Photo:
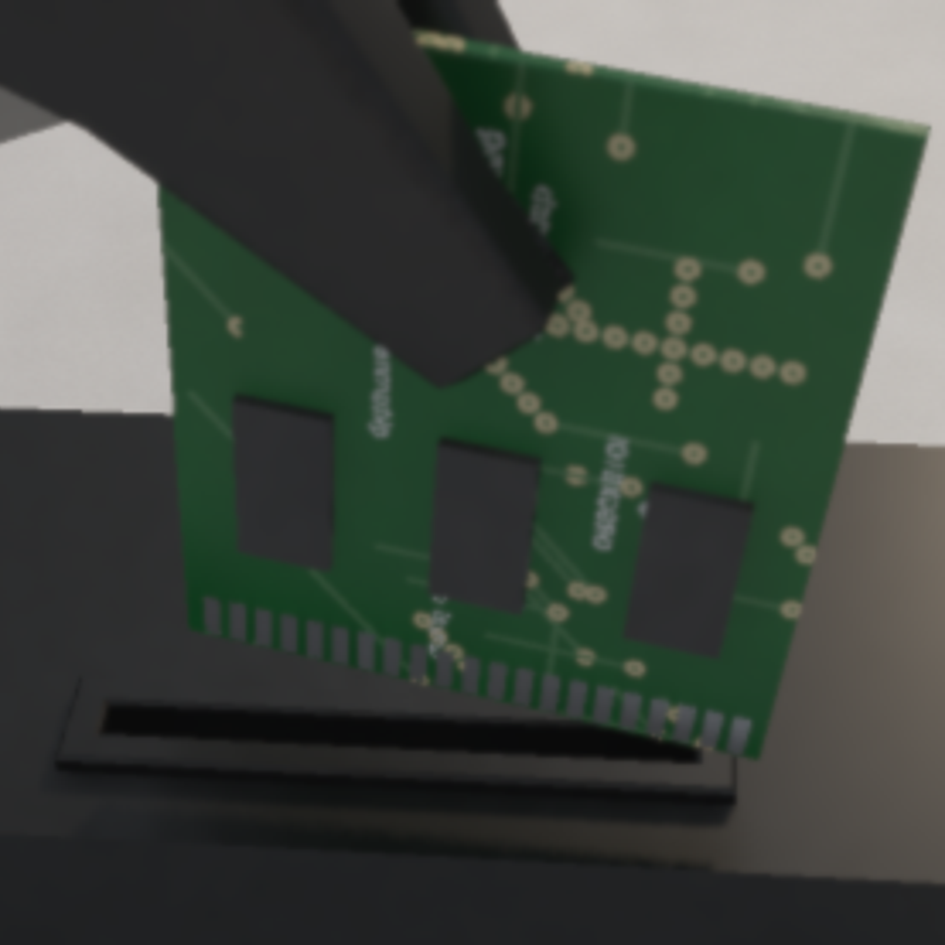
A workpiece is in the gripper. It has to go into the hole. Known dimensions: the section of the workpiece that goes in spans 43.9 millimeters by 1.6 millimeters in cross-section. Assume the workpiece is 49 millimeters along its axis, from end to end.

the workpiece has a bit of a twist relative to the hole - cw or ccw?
cw

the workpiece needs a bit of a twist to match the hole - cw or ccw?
ccw

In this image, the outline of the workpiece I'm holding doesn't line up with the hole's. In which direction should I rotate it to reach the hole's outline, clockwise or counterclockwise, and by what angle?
Counterclockwise, 11°.

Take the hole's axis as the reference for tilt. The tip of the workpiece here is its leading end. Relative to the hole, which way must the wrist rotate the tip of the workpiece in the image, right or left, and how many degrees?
Right, 4 degrees

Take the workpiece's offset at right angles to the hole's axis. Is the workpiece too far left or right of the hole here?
right
